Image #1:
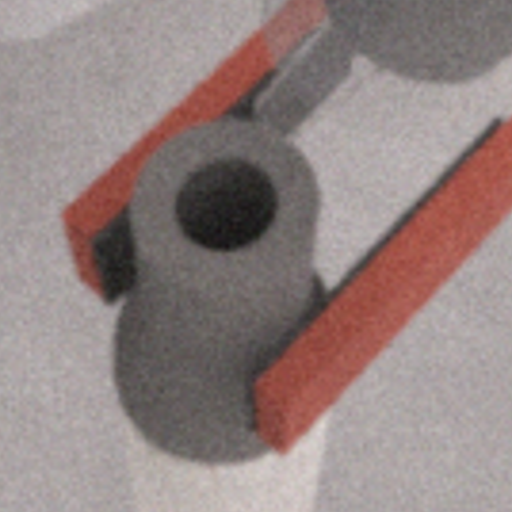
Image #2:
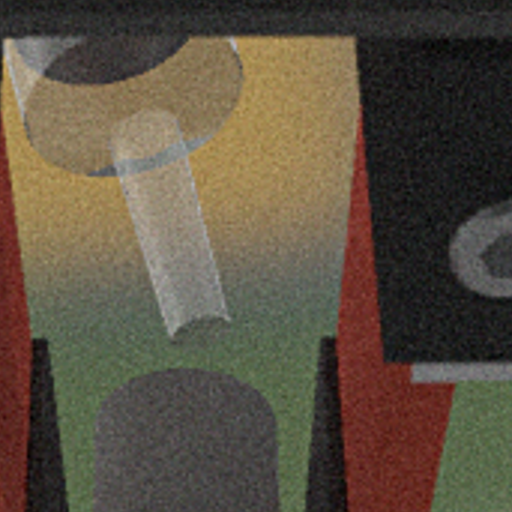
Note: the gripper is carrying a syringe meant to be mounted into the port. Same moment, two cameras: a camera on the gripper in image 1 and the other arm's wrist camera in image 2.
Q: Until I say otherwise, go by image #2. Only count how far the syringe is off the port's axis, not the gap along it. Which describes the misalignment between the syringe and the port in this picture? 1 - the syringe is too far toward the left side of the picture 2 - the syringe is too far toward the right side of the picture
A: 2
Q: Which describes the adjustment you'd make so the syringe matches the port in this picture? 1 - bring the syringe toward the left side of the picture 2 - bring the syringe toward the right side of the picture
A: 1
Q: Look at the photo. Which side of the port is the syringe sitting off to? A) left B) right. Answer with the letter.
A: B
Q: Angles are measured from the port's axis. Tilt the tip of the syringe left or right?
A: Left
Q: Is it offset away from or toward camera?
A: Toward
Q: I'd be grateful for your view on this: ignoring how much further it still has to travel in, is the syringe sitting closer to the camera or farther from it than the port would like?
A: closer
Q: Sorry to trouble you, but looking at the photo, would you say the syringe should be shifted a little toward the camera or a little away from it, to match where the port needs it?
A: away
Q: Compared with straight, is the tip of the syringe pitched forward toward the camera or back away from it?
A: The tip is pitched back away from the camera.
